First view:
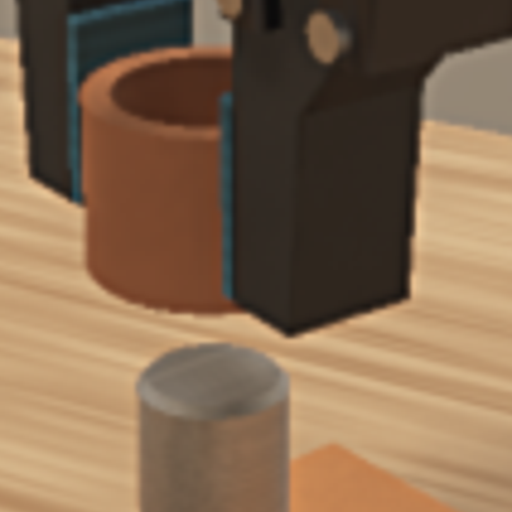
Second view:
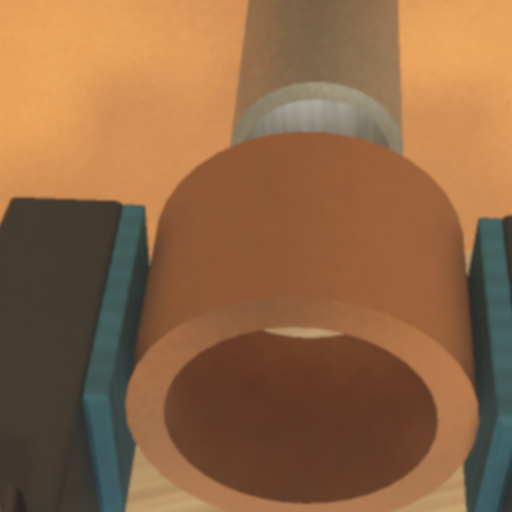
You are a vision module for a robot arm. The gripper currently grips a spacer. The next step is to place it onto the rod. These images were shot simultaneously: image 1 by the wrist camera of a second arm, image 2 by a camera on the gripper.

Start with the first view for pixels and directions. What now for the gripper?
It's lined up and straight, so push it straight on.
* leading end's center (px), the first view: (212, 260)
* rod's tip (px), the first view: (213, 373)
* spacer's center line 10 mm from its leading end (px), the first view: (211, 174)
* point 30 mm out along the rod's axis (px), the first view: (210, 116)
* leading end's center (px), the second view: (307, 254)
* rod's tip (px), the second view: (315, 162)
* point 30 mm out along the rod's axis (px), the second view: (304, 394)
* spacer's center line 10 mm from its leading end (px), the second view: (303, 335)
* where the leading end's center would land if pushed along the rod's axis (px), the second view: (312, 160)
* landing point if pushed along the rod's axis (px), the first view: (213, 374)

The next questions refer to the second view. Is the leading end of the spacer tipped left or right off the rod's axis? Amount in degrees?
0°
